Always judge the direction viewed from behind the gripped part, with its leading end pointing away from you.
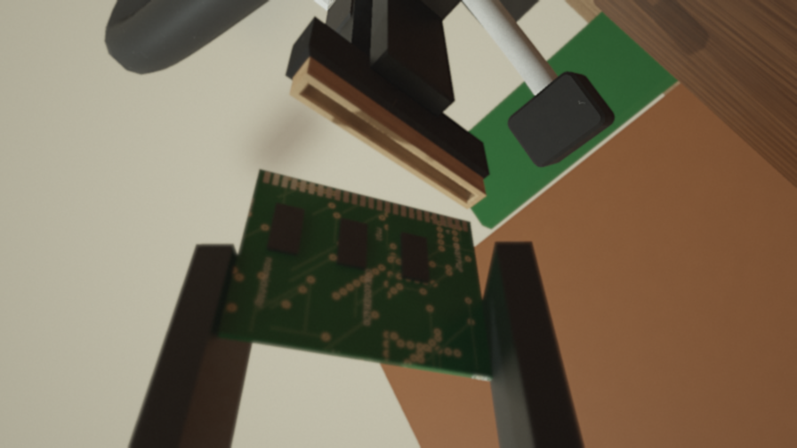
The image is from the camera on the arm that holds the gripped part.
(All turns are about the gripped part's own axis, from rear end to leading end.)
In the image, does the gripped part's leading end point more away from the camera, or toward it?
away
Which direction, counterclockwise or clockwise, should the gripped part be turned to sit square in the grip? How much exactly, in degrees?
counterclockwise, 20°
